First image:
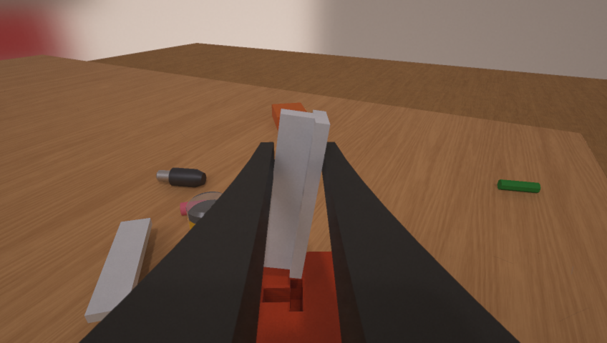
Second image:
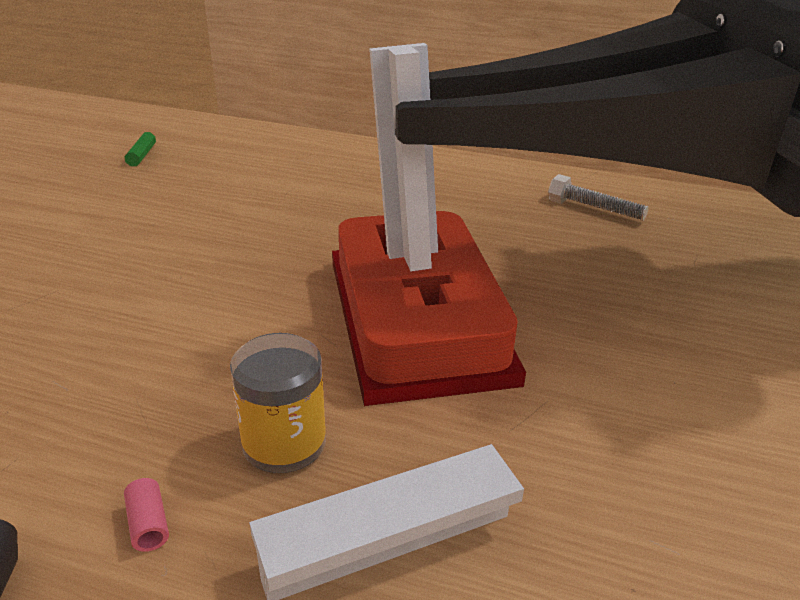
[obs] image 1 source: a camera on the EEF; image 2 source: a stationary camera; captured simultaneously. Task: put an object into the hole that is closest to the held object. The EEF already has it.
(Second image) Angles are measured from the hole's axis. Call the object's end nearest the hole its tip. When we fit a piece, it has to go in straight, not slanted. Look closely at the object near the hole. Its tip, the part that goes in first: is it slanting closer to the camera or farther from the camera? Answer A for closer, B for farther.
A
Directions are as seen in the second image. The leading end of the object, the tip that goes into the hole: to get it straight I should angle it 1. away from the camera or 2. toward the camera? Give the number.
1
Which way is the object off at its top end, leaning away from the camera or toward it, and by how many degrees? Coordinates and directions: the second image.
Away from the camera, 7.1°
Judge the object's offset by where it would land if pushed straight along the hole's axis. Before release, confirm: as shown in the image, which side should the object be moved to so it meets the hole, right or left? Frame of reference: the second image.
Right
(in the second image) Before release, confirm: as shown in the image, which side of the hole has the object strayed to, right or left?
Left
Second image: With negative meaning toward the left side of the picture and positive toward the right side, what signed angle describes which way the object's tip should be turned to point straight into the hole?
-5.6°
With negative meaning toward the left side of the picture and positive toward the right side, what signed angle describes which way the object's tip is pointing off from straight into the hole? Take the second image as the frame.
+5.6°
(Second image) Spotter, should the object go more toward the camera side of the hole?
No
